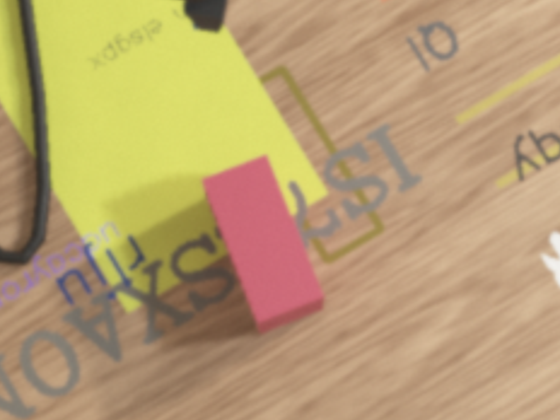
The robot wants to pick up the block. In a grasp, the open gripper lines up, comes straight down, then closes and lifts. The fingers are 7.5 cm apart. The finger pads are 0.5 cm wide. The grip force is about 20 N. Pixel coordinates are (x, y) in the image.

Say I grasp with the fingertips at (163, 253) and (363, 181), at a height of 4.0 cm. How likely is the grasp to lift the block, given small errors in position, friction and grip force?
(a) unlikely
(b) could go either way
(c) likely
a
